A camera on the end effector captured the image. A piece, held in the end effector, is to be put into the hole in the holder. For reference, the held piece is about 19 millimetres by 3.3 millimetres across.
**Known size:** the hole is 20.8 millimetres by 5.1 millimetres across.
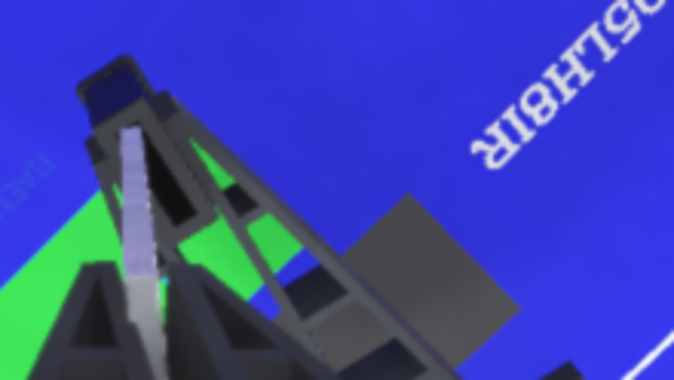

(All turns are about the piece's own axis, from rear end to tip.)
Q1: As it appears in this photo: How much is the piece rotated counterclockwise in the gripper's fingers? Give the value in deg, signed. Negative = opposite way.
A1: 9
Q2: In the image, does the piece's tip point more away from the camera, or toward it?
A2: Away
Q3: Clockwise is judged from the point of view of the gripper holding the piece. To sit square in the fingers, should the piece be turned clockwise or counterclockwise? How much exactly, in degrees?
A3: Clockwise, 9°
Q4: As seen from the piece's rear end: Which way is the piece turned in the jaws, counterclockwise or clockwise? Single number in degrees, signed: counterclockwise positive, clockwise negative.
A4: 9
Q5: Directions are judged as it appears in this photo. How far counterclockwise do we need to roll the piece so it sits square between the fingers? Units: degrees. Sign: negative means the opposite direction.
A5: -9
